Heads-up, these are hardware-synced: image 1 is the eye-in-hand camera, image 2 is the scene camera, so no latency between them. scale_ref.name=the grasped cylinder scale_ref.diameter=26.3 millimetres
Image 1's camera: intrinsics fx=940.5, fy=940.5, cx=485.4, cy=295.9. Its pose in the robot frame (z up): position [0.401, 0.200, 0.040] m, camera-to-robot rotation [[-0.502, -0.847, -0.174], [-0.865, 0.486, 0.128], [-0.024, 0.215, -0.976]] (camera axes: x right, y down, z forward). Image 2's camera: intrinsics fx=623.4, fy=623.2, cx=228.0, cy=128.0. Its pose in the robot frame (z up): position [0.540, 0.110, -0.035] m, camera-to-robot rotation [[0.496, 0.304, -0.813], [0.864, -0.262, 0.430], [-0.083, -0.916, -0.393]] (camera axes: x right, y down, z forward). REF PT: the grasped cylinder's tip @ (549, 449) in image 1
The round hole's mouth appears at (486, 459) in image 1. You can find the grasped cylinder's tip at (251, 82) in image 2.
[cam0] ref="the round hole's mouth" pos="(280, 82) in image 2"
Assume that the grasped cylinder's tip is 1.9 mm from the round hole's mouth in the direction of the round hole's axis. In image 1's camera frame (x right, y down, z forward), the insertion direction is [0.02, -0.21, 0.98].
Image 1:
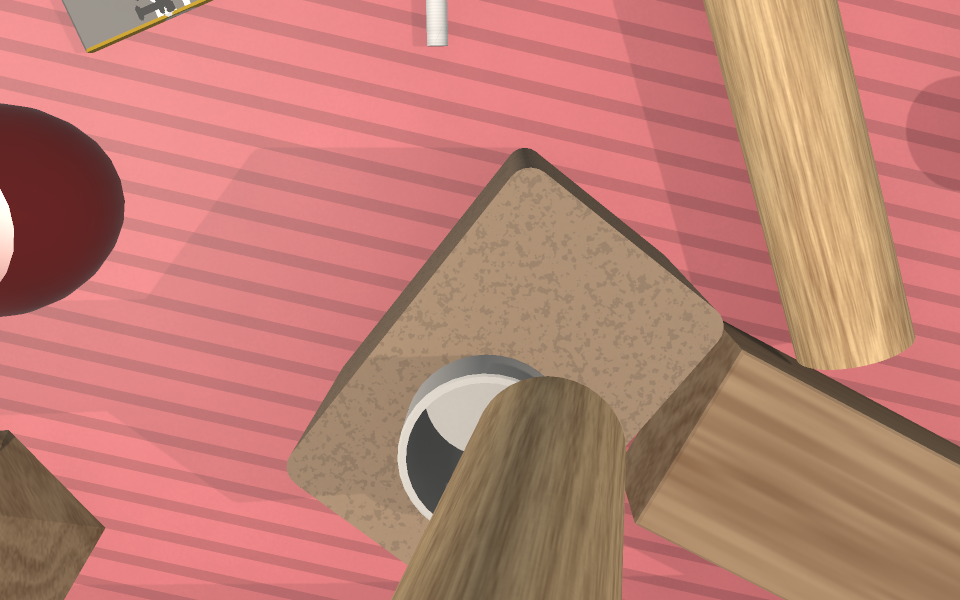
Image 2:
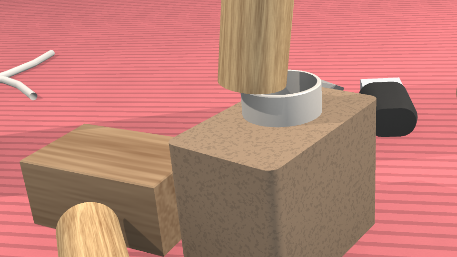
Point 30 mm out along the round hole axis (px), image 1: (481, 539)
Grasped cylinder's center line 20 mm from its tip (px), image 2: (255, 31)
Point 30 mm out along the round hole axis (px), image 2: (276, 5)
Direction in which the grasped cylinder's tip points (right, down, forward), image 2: [-0.05, 0.91, 0.40]
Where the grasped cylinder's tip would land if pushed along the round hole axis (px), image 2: (252, 86)
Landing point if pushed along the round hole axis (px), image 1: (548, 445)

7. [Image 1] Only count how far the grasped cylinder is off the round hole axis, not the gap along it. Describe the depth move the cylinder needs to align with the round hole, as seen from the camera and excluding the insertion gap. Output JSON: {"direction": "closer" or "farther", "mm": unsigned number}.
{"direction": "farther", "mm": 2.5}

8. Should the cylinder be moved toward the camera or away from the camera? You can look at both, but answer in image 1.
away from the camera

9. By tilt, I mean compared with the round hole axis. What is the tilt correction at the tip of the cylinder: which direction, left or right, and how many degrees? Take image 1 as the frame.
Left, 7.5°

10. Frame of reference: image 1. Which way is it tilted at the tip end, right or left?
right

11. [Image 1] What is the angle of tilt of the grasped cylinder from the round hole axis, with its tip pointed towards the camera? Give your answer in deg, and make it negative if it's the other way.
-0.7
